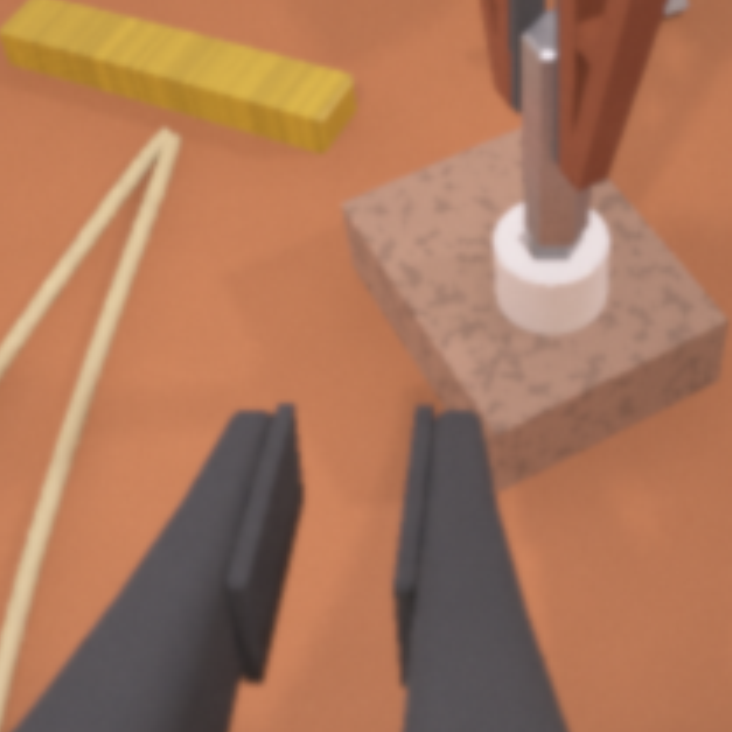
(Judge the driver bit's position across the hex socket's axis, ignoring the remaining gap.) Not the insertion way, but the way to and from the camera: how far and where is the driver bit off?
5.0 mm too close to the camera
